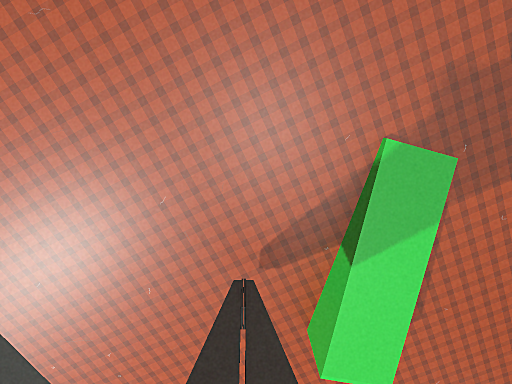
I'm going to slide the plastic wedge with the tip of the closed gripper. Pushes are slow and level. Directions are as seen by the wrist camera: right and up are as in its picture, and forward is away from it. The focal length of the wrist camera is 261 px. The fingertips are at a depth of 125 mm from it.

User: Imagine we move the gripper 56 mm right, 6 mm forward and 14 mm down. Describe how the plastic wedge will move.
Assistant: It slides, and turns counterclockwise by about 15° (seen from above).
